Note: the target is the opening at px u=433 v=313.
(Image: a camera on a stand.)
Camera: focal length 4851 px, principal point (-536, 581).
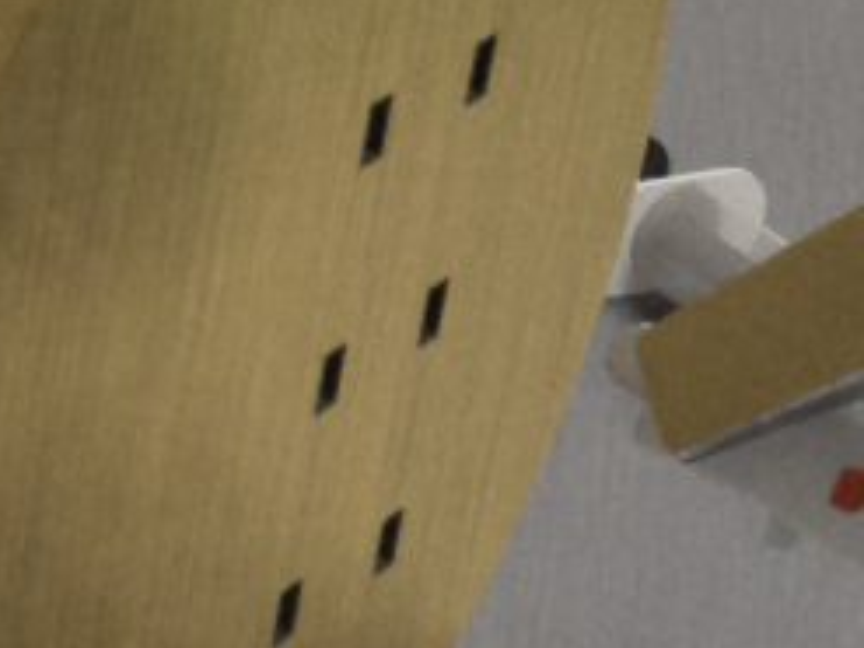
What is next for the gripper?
Tilt the gripped fitting's tail end 7° up in the image and 6° farther from the camera, pivoting on its tip. Twist it 17° counterclockwise, as seen from its tail end. Shift the gripped fitting 0.0044 m down in the image and 0.0149 m farther from the camera. Then slide it straight in.
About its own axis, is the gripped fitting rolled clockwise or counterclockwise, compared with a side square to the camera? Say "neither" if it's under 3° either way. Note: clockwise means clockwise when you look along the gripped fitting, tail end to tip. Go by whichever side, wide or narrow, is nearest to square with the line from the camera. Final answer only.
Counterclockwise
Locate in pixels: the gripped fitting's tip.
(616, 342)
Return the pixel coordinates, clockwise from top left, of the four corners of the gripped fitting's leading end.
(619, 323), (631, 323), (614, 361), (601, 361)
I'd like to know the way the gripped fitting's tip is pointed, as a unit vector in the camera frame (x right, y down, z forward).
[-0.66, -0.48, 0.58]
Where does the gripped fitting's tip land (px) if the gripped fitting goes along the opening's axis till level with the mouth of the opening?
(401, 258)
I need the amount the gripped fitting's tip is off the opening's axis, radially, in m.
0.0156
